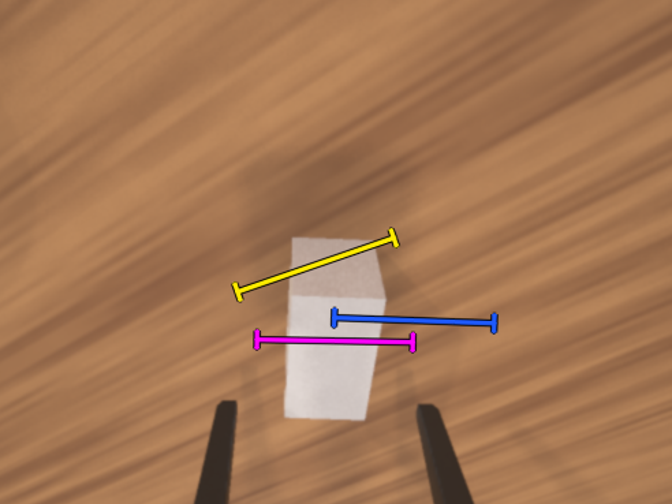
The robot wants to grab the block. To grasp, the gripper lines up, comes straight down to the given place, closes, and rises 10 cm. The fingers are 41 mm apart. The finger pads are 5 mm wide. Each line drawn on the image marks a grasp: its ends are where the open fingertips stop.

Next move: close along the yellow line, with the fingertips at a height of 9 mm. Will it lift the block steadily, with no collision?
No
